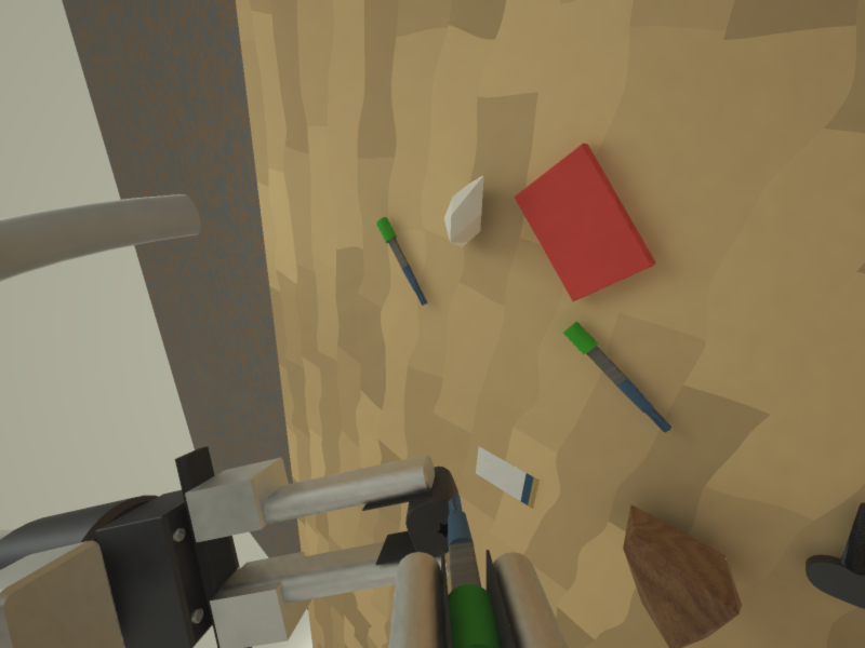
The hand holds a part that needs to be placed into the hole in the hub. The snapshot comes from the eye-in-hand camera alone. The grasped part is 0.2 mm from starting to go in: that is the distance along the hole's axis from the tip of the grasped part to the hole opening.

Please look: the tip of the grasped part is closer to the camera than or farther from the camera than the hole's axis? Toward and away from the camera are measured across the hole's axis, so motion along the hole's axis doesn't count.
closer
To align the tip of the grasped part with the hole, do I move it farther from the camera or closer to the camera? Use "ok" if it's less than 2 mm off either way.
farther
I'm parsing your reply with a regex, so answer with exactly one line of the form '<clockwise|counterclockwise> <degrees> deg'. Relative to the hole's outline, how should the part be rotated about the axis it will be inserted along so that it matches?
counterclockwise 13 deg
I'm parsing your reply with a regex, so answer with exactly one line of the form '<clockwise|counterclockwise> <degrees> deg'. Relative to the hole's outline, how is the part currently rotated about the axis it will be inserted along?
clockwise 13 deg
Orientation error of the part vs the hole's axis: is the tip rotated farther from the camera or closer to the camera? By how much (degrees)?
0°
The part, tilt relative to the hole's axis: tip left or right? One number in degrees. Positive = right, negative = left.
0
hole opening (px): [444, 529]
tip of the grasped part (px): [454, 500]
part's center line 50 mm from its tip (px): [466, 589]
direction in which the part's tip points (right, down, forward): [0.03, 0.04, 1.00]
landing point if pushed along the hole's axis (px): [454, 499]
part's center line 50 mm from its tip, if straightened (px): [465, 589]
